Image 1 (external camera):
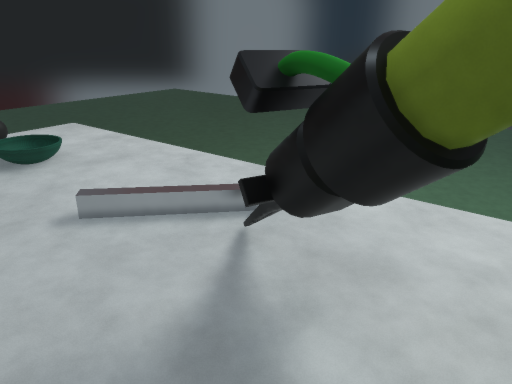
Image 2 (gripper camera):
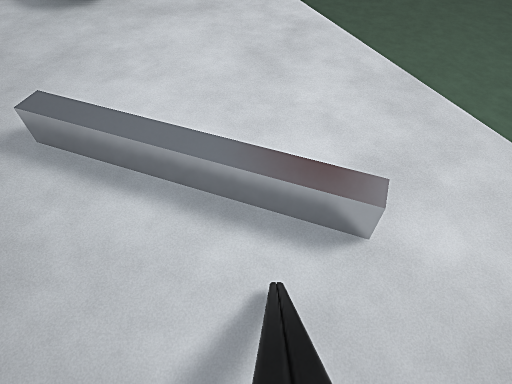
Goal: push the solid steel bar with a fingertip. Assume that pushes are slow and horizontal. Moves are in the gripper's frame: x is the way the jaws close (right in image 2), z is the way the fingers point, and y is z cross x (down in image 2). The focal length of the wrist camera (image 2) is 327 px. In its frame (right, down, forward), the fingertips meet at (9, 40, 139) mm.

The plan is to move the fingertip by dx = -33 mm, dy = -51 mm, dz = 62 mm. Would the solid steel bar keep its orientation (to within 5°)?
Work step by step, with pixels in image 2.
The push goes from (276, 286) to (213, 154).
In image 2, it goes mostly up.
The center of mass is at (187, 157). Projected to the push's height, it's at (190, 168).
The push's line passes right of the center of mass.
Pushing up, right of the center of mass, turns it counterclockwise.
Answer: No

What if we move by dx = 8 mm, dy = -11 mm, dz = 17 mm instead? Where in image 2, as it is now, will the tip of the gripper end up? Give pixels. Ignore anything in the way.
(291, 247)
